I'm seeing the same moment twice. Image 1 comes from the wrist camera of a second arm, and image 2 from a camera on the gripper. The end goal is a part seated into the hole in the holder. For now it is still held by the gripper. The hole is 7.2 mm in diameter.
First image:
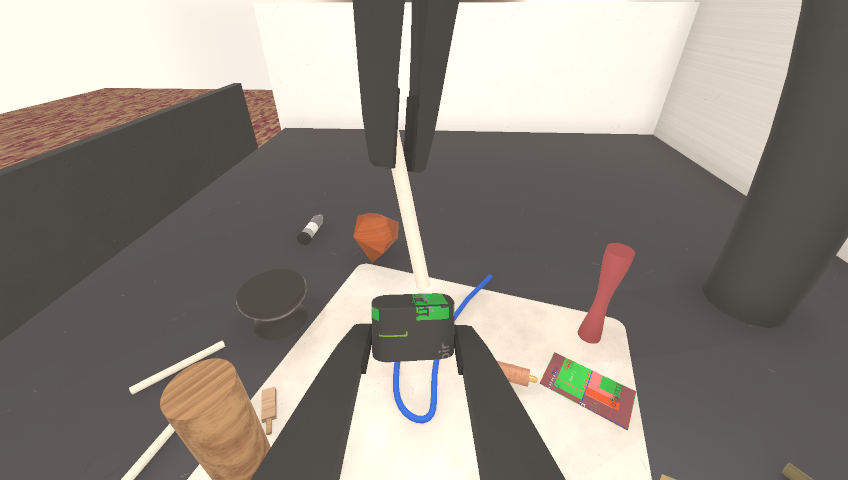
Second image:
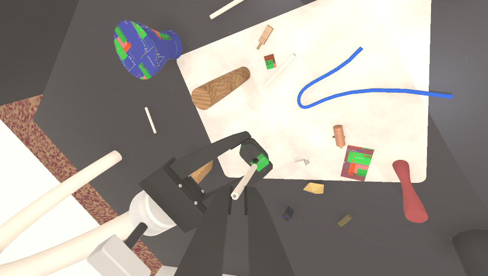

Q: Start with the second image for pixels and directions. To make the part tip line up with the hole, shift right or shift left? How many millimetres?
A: Right, 0.7 mm
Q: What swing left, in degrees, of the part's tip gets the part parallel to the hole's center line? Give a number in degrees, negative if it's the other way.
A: 12.2
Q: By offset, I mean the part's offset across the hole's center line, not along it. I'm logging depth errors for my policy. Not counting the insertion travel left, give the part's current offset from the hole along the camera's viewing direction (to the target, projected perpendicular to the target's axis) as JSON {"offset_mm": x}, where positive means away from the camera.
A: {"offset_mm": 2.9}
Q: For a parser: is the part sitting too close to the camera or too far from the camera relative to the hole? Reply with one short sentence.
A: It is too far from the camera.
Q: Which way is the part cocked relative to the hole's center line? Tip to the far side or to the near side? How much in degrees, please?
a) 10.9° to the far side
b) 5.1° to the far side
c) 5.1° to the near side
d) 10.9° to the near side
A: b
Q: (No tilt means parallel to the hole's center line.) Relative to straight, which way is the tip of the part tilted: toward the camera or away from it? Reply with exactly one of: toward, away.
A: away
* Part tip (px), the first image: [423, 285]
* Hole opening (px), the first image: [419, 300]
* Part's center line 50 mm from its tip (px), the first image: [401, 180]
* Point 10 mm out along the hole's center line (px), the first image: [419, 280]
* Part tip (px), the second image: [254, 166]
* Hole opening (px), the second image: [255, 161]
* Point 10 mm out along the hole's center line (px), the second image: [255, 164]
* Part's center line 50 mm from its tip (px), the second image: [242, 184]
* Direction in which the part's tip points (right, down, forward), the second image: [0.27, -0.18, 0.95]
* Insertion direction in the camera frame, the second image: [0.06, -0.27, 0.96]
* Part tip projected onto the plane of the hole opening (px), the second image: [254, 163]
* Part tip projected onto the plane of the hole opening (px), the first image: [423, 302]
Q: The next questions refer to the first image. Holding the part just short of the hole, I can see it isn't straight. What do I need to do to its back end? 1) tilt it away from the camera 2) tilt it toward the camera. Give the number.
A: 1
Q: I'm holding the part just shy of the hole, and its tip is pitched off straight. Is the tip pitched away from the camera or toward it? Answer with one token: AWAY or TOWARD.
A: AWAY
